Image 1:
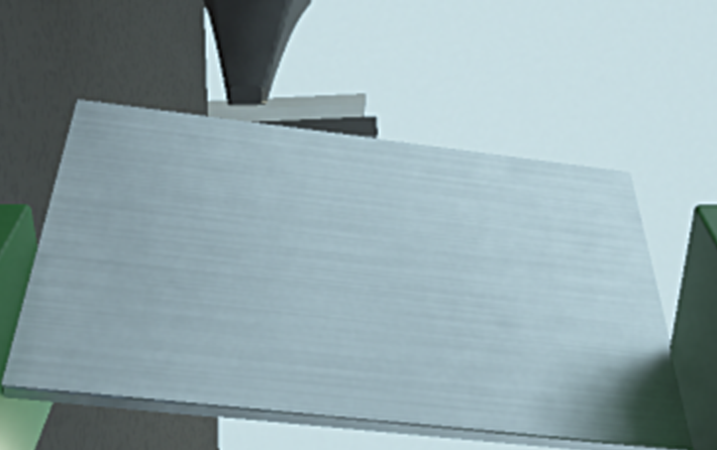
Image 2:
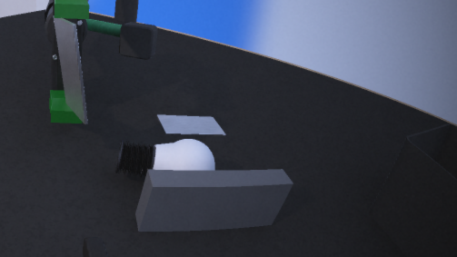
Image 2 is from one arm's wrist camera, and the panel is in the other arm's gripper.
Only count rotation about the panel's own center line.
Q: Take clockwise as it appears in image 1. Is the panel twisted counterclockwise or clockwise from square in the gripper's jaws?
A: clockwise
